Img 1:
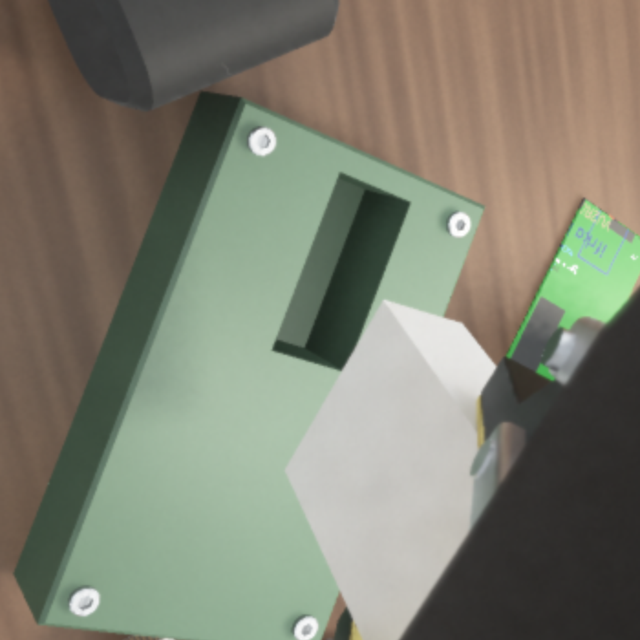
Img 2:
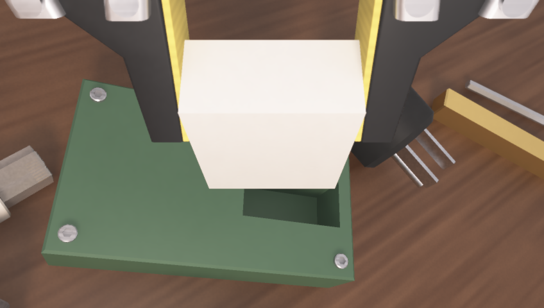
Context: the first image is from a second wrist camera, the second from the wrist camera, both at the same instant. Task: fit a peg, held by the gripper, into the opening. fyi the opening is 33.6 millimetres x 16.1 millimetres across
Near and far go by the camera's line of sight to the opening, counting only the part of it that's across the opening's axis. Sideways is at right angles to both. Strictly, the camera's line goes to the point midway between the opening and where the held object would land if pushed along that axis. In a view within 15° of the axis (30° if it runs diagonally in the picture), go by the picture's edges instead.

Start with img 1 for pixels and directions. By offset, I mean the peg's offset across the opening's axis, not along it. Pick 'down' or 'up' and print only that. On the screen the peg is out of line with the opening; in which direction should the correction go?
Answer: up
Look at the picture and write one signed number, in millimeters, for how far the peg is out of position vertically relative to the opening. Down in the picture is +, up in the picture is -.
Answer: +16.0 mm
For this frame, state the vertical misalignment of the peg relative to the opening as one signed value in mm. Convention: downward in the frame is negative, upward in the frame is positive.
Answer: -16.0 mm
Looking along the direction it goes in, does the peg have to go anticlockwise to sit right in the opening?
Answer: No
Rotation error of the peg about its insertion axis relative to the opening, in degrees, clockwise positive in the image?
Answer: -2
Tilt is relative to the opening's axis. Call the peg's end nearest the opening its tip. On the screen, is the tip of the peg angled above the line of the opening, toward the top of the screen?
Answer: Yes
